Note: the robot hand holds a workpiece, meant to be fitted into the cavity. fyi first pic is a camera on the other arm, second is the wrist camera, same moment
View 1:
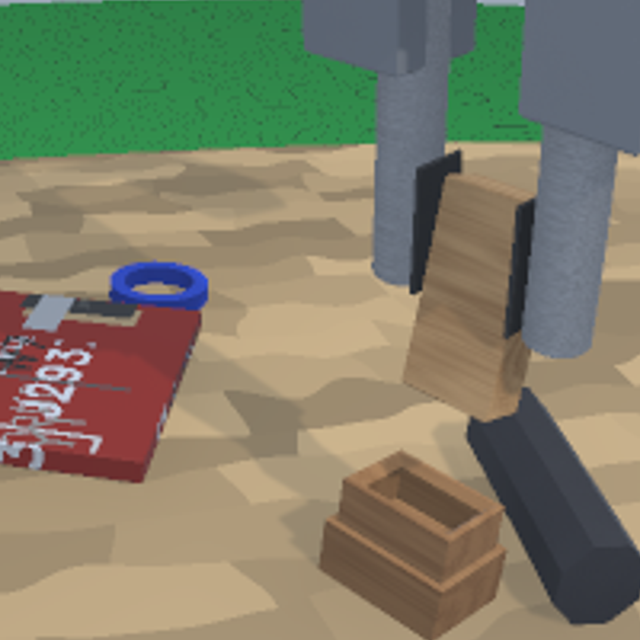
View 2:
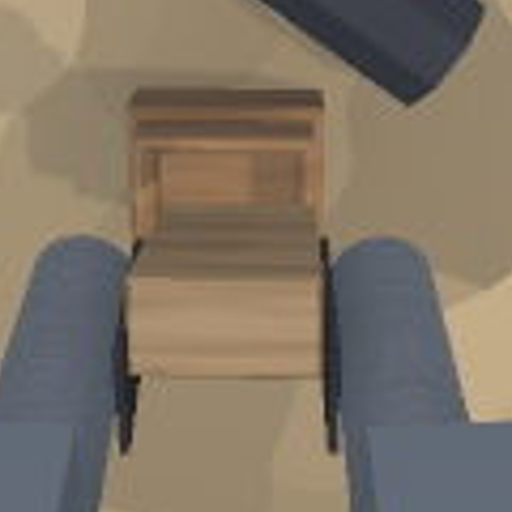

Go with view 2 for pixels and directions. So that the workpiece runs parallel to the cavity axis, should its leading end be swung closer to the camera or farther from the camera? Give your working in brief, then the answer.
If it were straight, the workpiece would be seen about 22° from end-on
It's seen about 13° from end-on
Its tail end leans 22 - 13 = 9° closer to the camera, so its leading end points farther from the camera
So: Closer

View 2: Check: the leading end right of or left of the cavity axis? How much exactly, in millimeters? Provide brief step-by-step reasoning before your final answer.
Leading end at [240, 243], cavity at [223, 196]
Gap along the axis ≈ 24.6 mm
Pushed straight in, it lands at [244, 188]
Its miss has a component of 20.2 px right
Scale that way ≈ 5.99 px/mm
Offset = 20.2 / 5.99 = 3.4 mm
So: Right, 3.4 mm

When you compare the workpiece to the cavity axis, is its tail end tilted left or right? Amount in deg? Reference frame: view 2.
Left, 2°

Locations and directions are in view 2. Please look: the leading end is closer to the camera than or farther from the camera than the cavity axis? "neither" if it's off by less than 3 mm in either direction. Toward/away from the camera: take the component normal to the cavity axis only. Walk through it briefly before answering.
View 2: leading end at [240, 243], cavity at [223, 196]
View 1: leading end at [458, 398], cavity at [424, 491]
Let g be the gap along the axis, d the offset away from view 2's camera, and s the offset to the right in view 2
s ≈ 3.4 mm
In view 2 it looks 6.5 mm out along the axis: 0.34 g + 0.94 d - 0.02 s = 6.5
In view 1 it looks 20.3 mm out along the axis: 0.84 g - 0.42 d - 0.34 s = 20.3
Solving: g = 24.6 mm, d = -1.9 mm
So: neither

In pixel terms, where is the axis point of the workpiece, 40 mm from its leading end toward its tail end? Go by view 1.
[501, 213]

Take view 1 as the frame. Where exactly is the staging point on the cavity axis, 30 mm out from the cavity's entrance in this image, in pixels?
[444, 371]

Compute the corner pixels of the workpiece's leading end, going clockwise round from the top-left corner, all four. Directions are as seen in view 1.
[404, 383], [433, 376], [512, 413], [483, 422]

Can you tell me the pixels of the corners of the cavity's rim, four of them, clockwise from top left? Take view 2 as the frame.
[152, 158], [293, 160], [293, 233], [154, 231]

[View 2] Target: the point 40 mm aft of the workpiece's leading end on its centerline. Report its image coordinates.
[226, 317]

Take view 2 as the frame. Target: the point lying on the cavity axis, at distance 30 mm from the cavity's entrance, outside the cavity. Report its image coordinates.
[215, 266]

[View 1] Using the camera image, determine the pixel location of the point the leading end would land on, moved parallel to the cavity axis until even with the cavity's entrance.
[440, 496]

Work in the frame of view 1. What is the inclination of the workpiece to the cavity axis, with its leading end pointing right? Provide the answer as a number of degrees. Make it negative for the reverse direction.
-4
